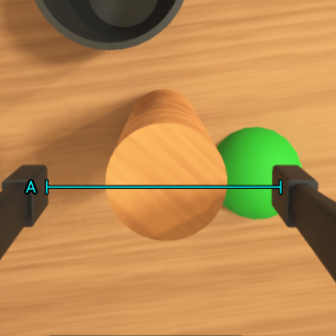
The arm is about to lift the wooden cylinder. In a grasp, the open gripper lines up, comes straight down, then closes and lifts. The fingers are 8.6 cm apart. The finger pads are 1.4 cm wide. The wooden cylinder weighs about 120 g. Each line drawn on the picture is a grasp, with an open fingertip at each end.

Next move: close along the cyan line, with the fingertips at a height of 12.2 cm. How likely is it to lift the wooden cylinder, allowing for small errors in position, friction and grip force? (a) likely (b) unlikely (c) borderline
b
